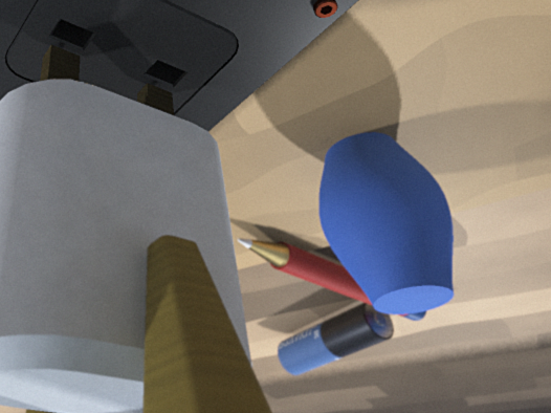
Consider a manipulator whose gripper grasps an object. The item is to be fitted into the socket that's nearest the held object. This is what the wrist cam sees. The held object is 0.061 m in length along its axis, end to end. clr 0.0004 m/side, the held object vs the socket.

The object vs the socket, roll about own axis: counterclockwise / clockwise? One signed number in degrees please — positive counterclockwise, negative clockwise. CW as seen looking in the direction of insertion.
0.0
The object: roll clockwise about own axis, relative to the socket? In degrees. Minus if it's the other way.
0.0
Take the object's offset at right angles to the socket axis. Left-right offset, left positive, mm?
2.2 mm
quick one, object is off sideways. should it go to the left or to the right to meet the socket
to the right
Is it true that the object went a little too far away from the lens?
Yes
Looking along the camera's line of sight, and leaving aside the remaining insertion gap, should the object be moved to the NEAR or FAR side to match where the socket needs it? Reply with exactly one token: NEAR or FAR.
NEAR
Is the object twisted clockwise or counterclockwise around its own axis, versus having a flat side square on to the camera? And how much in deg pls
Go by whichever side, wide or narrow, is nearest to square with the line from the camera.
Clockwise, 29.2°
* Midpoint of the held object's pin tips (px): (109, 73)
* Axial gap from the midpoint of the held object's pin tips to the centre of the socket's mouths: 1.8 mm
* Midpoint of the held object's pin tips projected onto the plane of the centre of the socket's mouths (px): (109, 67)
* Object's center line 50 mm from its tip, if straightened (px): (108, 319)
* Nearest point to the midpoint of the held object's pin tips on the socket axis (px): (120, 61)
